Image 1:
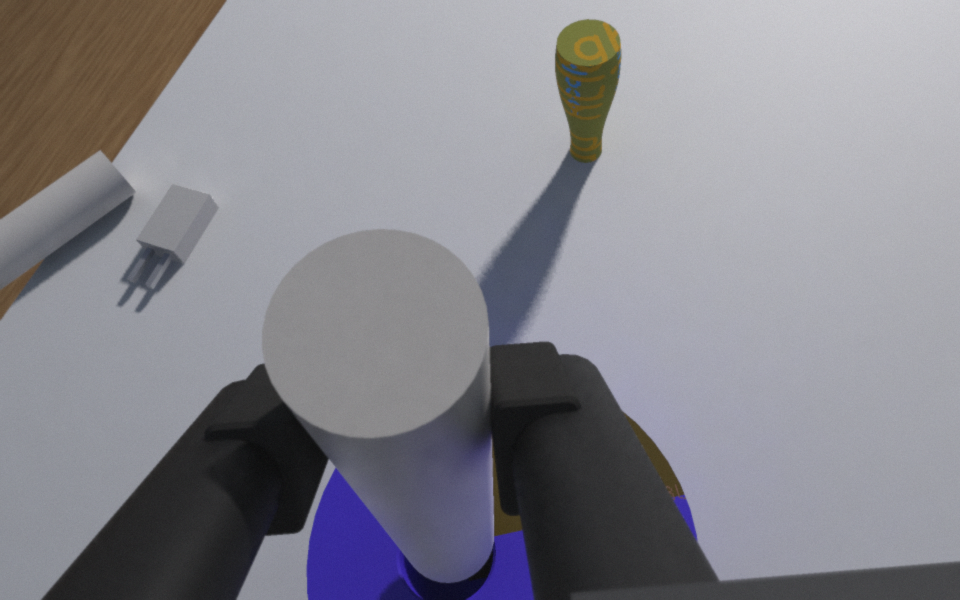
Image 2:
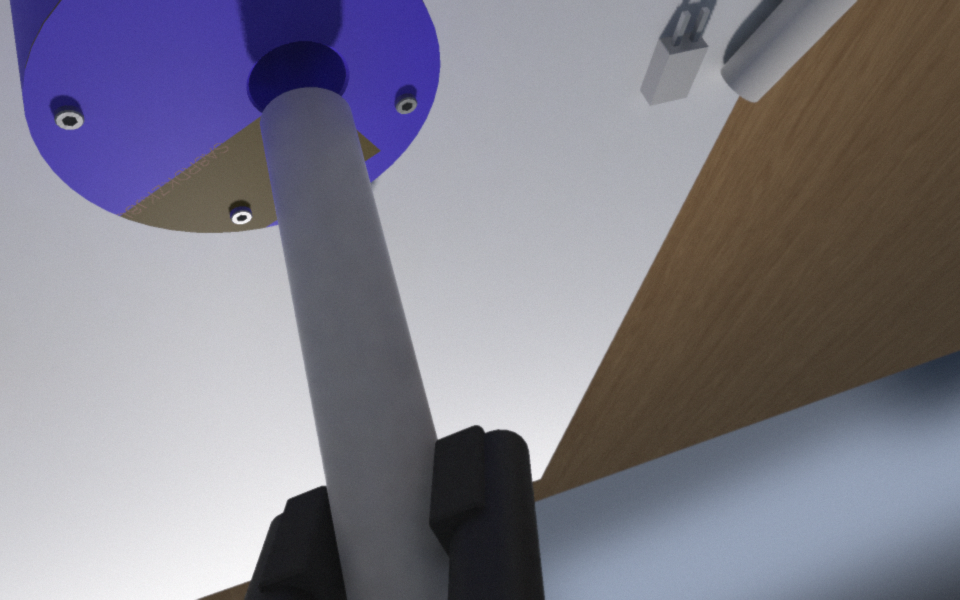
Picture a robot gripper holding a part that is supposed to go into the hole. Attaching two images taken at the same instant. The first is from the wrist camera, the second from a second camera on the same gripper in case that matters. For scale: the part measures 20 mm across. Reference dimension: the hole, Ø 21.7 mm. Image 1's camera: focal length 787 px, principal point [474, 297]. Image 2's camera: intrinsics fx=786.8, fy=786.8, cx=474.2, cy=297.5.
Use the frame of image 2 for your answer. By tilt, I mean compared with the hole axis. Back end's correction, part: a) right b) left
a

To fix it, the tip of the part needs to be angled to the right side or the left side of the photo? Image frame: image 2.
It needs to be angled to the left side.

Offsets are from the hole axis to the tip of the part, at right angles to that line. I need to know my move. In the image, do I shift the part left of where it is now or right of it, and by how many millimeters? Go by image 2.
Right of it, 1.2 mm

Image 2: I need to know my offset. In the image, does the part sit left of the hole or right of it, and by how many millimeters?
Left of it, 1.2 mm

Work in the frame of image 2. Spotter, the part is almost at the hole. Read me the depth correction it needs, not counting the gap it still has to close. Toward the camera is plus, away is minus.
+2.9 mm

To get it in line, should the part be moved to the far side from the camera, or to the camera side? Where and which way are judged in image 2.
To the camera side, 2.9 mm.
